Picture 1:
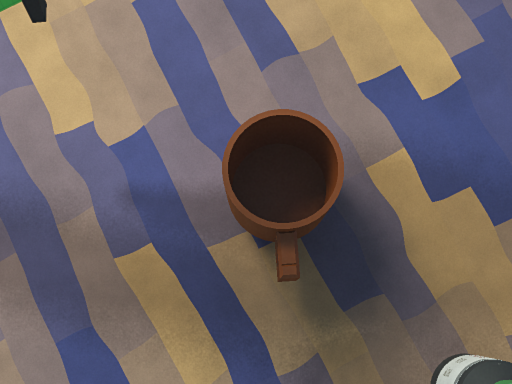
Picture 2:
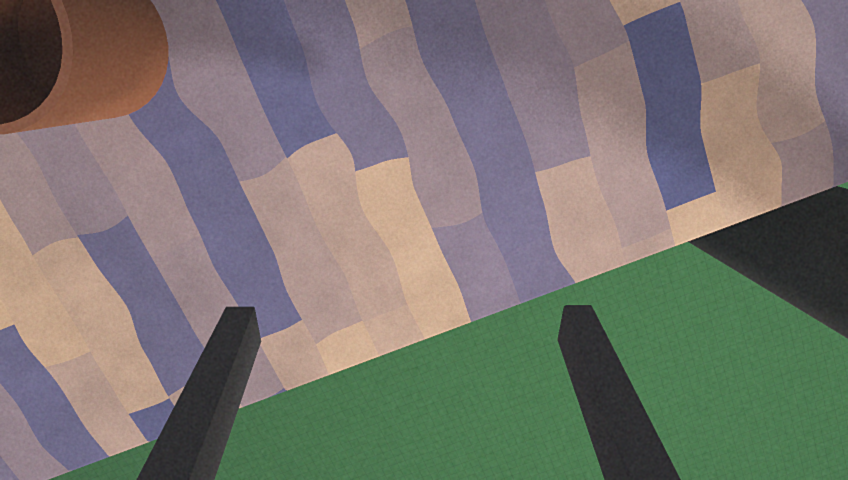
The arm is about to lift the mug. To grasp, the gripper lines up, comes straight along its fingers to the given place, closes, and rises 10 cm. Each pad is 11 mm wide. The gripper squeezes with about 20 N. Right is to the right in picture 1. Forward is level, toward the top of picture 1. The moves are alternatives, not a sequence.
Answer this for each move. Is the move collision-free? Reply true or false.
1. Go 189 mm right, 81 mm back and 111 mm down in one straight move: false
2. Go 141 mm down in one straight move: true
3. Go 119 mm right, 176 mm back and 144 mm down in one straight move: true
